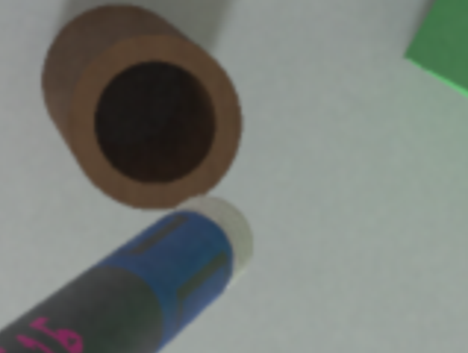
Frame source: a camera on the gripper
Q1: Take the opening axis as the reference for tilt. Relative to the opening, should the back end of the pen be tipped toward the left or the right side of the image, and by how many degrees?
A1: Toward the right side, 22 degrees

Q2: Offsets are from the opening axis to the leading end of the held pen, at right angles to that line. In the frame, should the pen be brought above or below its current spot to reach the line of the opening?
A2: Above
